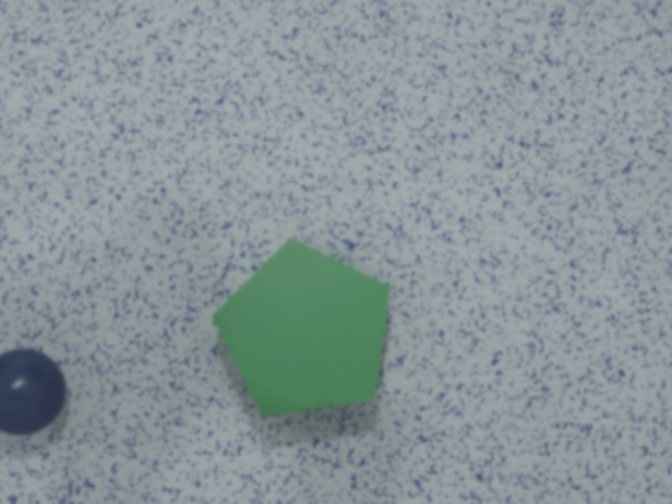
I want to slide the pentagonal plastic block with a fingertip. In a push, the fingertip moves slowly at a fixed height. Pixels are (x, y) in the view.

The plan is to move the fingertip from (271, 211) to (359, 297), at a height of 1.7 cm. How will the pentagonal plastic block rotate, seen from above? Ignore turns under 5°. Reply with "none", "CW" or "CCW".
CW
